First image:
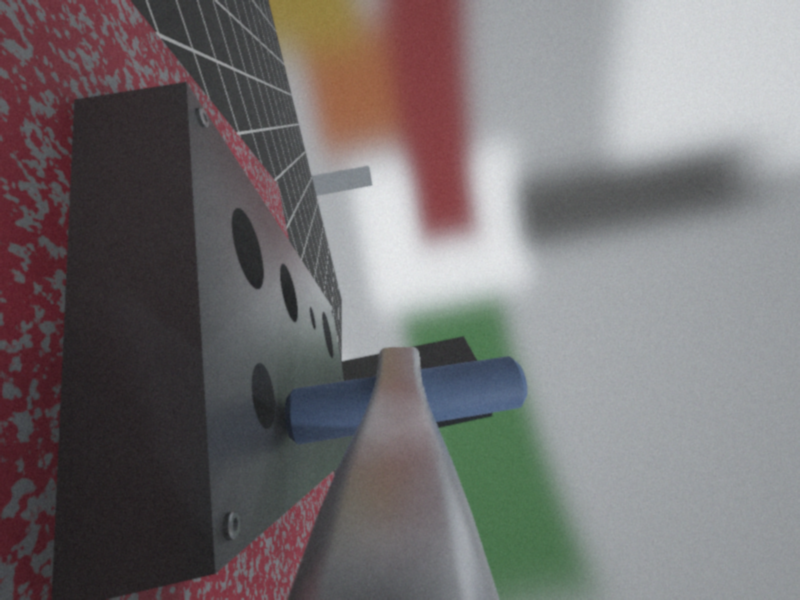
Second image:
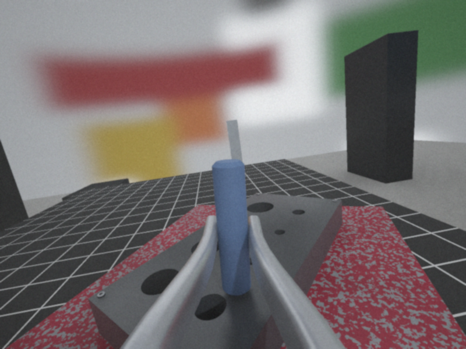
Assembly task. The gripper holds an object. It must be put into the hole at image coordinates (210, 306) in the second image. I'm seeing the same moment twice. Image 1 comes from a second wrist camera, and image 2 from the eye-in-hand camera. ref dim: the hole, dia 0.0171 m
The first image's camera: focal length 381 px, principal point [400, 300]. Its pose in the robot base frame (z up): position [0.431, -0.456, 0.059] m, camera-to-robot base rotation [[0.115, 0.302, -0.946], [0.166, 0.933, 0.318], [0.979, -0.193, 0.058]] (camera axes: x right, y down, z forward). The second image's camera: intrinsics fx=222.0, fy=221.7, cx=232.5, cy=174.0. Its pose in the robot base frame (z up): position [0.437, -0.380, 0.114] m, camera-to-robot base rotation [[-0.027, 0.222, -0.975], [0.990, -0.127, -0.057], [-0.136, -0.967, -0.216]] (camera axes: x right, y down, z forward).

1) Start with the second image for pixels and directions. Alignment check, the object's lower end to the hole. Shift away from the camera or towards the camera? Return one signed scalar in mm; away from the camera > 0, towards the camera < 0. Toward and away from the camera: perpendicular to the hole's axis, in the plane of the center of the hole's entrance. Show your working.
The second image: leading end at [236, 287], hole at [210, 306]
The first image: leading end at [289, 417], hole at [264, 395]
Let g be the gap along the axis, d the offset away from the second image's camera, and s the offset to the right in the second image
s ≈ 15.5 mm
In the second image it looks 4.8 mm out along the axis: 0.75 g + 0.66 d - 0.05 s = 4.8
In the first image it looks 7.7 mm across the axis (down is positive): -0.64 d + 0.77 s = 7.7
Solving: g = 1.6 mm, d = 6.6 mm
Answer: -6.6

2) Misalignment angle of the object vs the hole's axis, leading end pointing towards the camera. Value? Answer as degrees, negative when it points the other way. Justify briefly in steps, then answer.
If it were straight, the object would be seen about 51° from end-on
It's seen about 51° from end-on
Its tail end leans 51 - 51 = 0°
Answer: 0

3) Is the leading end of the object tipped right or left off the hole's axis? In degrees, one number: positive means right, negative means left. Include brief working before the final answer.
Leading end at [236, 287]
50 mm back along its center line: [230, 201]
If it were straight, that would be at [223, 202]
The difference has a component of 7.2 px right
At about 1.98 px/mm, that's 7.2 / 1.98 = 3.6 mm
Its tail end leans asin(3.6 / 50) = 4° that way, so its leading end points left
Answer: -4

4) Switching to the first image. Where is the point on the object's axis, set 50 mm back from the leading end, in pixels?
[454, 390]

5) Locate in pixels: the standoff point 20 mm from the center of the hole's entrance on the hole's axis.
[340, 379]

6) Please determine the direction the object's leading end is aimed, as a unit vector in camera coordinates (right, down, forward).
[-0.99, 0.13, -0.10]

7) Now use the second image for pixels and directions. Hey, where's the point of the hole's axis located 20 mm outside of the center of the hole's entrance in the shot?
[203, 272]

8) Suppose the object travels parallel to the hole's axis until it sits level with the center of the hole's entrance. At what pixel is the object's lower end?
[237, 290]

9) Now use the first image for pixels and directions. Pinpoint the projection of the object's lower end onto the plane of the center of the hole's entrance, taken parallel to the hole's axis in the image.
[284, 418]
